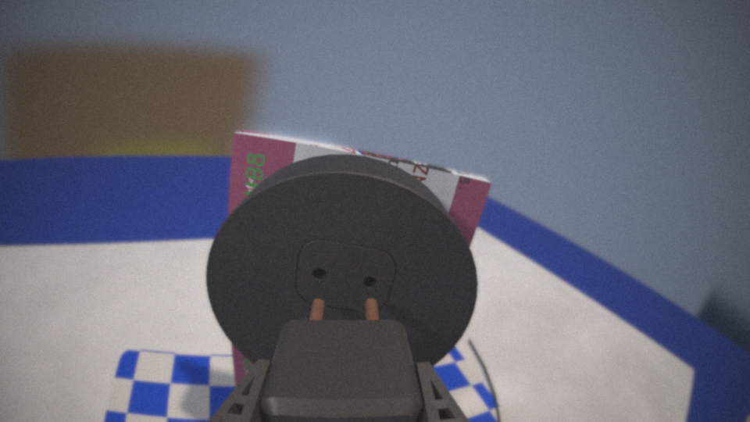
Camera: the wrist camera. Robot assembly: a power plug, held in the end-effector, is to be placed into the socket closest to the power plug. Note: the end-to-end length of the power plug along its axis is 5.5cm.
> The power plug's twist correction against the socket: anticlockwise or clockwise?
The twist correction is clockwise.

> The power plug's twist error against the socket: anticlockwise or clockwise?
The twist error is anticlockwise.

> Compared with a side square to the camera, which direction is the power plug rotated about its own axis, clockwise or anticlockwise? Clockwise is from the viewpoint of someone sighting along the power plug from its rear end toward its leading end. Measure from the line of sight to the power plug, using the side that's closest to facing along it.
anticlockwise

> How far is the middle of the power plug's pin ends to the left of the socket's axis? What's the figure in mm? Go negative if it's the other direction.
-0.5

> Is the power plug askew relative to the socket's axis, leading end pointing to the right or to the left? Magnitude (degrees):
0°

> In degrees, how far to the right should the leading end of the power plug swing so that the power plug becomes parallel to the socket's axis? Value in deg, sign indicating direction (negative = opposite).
0

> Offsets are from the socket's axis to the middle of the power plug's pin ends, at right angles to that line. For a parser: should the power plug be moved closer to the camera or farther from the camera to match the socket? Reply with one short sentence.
It should be moved closer to the camera.

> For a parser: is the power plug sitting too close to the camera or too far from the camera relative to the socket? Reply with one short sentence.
It is too far from the camera.

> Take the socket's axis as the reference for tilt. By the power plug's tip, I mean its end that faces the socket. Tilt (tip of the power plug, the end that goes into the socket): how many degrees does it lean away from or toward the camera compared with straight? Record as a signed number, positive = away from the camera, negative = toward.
5°
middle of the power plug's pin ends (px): [344, 302]
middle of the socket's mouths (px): [344, 278]
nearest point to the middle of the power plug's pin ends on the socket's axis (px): [344, 288]
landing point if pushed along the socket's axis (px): [345, 292]
